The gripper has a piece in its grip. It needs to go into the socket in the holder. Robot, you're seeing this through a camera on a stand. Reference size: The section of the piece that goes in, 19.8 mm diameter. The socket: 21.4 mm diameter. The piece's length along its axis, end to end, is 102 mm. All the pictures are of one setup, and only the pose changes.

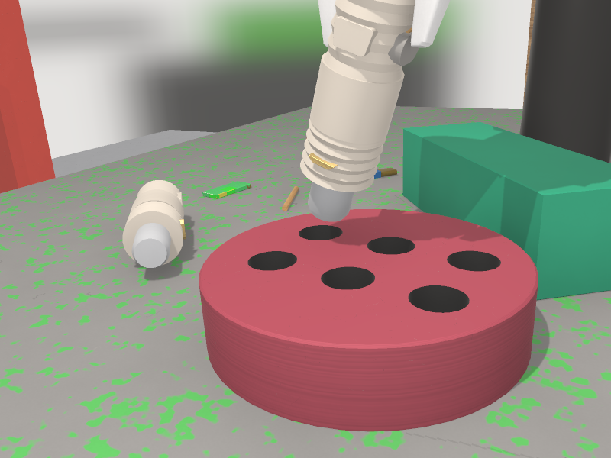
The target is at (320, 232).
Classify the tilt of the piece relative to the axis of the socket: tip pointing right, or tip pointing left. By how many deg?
left, 13°

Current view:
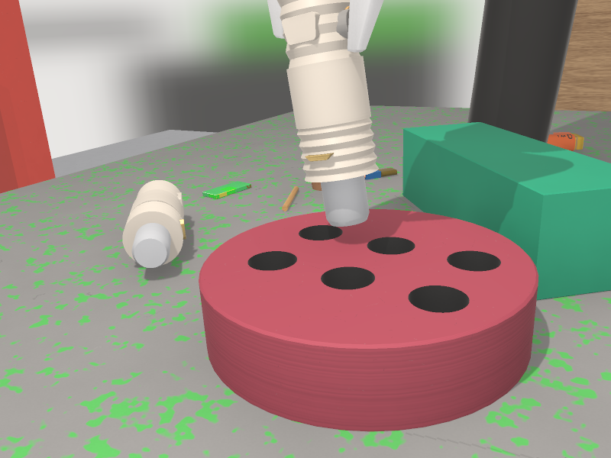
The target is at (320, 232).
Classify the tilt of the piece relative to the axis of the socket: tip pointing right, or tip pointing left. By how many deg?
right, 7°

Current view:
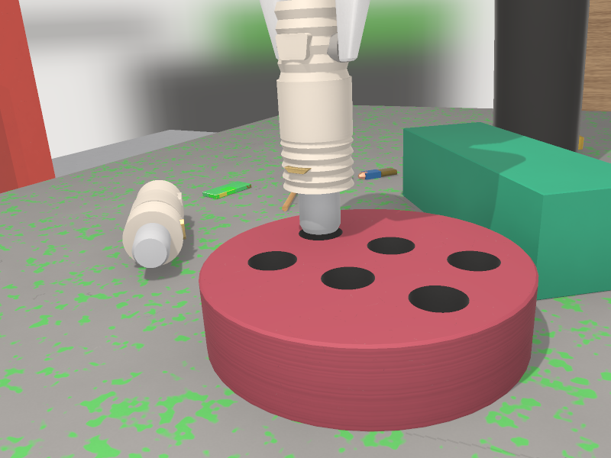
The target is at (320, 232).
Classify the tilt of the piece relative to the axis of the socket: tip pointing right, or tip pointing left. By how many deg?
0°

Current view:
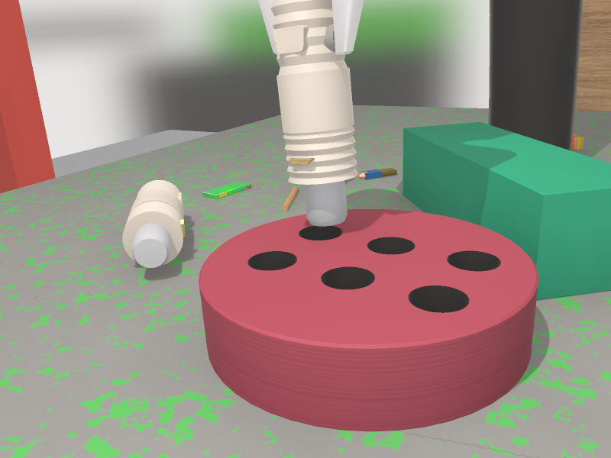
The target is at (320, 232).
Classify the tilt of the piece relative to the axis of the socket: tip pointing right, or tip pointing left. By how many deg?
right, 3°
